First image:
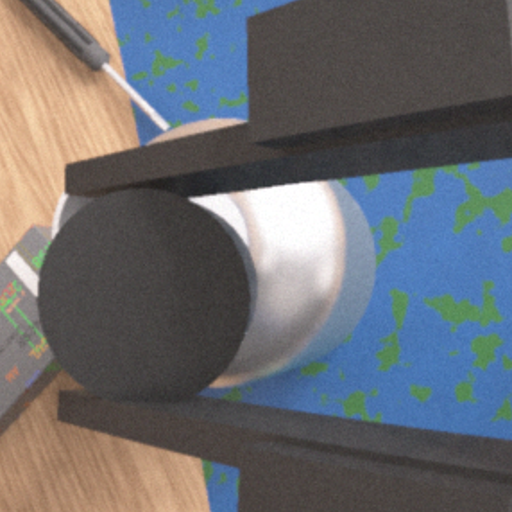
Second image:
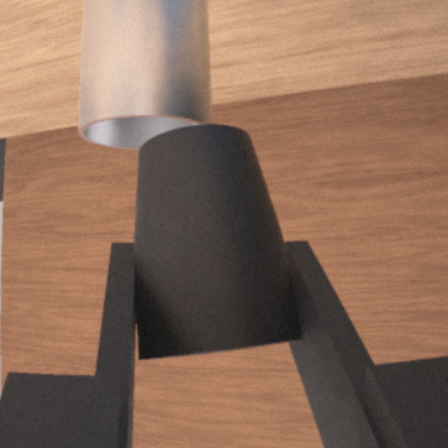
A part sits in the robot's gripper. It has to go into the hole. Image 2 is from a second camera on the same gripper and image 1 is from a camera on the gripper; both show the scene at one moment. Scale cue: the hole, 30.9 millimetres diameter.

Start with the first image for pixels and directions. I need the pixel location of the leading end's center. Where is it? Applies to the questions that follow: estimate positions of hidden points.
(191, 280)

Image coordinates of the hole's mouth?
(120, 230)

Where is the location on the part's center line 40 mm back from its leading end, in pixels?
(144, 297)

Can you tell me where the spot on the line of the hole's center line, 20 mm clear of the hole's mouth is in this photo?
(78, 221)

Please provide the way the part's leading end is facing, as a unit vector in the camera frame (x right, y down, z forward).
[0.31, -0.04, 0.95]

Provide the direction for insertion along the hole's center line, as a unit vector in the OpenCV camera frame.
[0.45, 0.06, 0.89]

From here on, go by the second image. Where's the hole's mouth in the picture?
(145, 134)

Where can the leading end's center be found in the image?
(195, 148)

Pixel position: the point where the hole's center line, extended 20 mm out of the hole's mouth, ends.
(145, 213)

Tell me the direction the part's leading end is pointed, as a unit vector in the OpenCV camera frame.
[-0.10, -0.93, 0.36]

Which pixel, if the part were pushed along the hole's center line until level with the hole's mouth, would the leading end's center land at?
(194, 111)

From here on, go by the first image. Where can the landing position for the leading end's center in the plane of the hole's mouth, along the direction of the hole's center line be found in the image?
(203, 281)

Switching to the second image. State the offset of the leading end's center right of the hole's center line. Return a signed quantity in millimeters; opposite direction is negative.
11.4

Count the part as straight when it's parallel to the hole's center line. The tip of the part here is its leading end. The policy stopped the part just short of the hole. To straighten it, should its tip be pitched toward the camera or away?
Its tip should be pitched toward the camera.

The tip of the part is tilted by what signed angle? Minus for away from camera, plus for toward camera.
-9°

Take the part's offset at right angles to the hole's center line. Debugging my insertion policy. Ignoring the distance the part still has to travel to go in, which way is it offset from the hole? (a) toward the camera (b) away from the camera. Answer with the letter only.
a

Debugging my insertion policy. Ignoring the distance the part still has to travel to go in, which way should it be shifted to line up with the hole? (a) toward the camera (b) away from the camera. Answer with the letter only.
b

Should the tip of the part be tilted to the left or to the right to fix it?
The tip should be tilted to the right.

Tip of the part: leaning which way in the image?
Left

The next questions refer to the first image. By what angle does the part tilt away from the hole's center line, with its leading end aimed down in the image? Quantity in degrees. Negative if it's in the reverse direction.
-4

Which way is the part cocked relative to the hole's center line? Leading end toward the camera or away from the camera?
away

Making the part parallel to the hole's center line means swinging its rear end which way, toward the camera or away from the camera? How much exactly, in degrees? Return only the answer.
away, 10 deg

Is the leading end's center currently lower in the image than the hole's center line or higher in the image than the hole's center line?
lower
